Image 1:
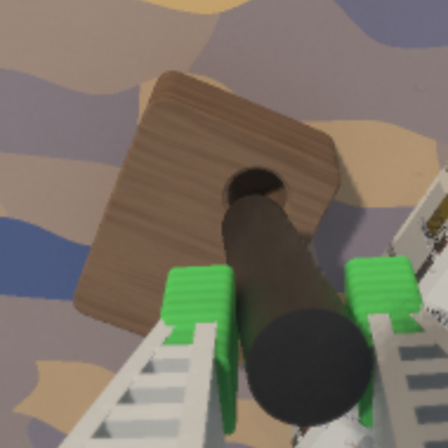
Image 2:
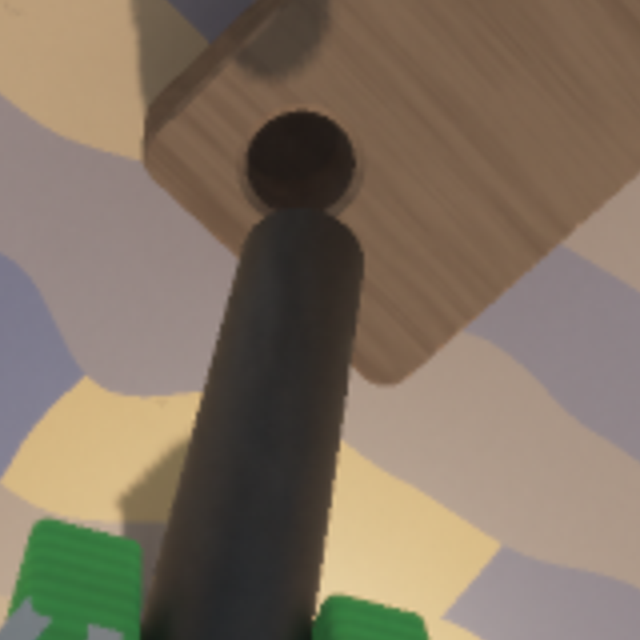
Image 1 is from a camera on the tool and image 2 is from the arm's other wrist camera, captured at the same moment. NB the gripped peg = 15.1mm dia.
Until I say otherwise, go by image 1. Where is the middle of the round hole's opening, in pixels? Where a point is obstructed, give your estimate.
(256, 198)

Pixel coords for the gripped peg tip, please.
(255, 228)

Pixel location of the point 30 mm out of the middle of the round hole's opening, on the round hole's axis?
(255, 257)

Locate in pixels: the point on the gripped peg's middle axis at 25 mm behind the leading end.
(264, 252)

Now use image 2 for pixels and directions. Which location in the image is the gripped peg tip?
(302, 261)

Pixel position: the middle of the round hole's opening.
(301, 166)

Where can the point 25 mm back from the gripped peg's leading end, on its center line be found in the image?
(277, 383)

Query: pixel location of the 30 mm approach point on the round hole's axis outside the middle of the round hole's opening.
(322, 226)

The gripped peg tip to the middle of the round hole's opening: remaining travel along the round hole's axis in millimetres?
27.0 mm

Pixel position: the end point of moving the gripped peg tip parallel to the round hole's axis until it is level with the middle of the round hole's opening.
(286, 203)

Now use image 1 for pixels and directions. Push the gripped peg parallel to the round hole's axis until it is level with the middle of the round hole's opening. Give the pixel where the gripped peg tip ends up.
(256, 178)

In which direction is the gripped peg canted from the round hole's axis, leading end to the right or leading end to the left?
Left

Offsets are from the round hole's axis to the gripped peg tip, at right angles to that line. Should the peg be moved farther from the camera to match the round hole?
Yes

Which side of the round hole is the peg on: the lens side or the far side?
the lens side

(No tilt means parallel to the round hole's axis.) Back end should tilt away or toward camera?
away

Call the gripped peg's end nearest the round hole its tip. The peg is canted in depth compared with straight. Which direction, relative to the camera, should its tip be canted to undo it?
Toward the camera
